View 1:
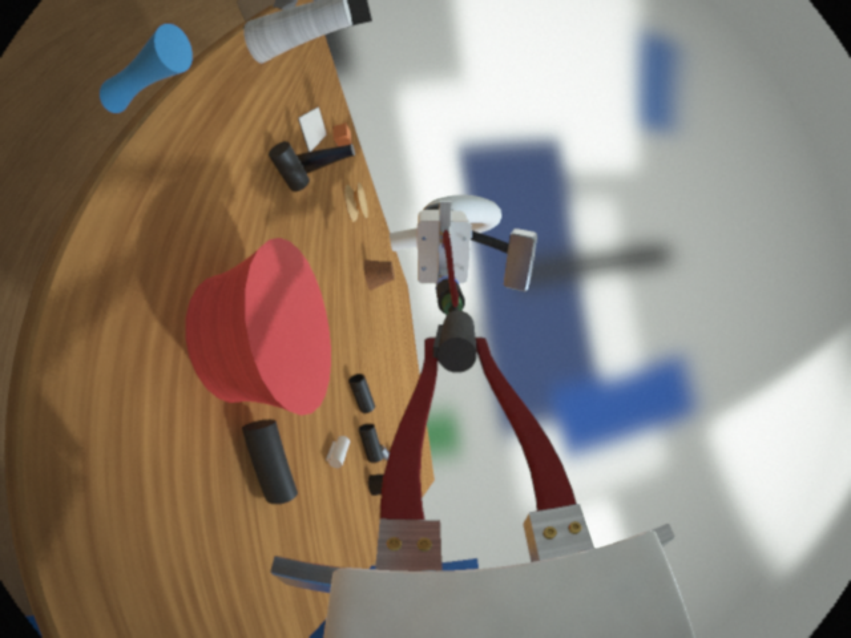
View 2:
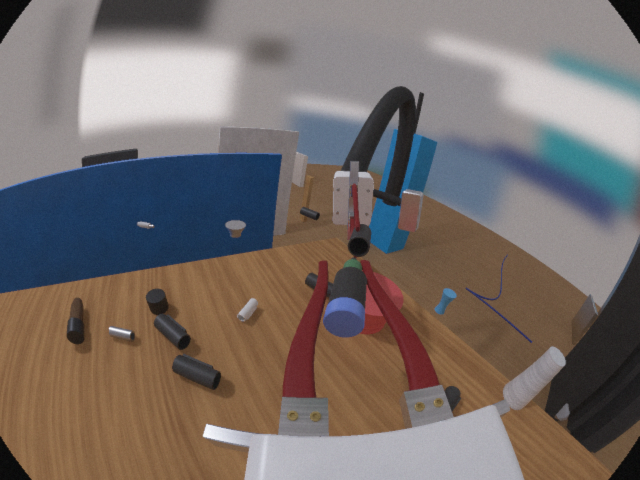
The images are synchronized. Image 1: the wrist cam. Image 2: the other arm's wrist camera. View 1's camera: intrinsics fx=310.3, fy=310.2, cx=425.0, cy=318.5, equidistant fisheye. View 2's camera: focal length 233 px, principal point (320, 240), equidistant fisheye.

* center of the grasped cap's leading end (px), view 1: (458, 325)
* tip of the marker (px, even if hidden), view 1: (454, 315)
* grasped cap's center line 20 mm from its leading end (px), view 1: (457, 338)
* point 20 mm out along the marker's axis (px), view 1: (458, 327)
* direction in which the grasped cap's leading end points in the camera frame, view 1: [0.12, -0.33, 0.94]
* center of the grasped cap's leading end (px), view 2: (358, 246)
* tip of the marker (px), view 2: (353, 259)
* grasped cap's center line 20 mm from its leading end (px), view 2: (360, 239)
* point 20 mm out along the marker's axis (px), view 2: (355, 247)
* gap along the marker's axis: 22 mm
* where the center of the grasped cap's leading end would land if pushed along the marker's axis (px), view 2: (357, 260)
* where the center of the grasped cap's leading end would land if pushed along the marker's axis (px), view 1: (455, 312)
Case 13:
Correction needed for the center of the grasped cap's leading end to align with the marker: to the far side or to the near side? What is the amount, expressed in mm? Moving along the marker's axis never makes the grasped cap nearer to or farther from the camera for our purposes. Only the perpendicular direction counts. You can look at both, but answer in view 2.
0 mm
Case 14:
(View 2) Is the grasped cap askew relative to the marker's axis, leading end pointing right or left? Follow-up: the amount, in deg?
2.7° left
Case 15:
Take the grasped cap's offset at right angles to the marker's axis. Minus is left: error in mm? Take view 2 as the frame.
2 mm
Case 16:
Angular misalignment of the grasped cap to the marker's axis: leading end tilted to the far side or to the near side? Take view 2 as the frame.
near side
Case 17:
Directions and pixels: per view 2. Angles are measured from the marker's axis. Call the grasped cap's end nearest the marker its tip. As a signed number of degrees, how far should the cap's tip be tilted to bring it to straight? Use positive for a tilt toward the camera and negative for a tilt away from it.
-7.0°
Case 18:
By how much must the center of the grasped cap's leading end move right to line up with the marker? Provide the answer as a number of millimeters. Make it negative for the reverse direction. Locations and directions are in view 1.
-1
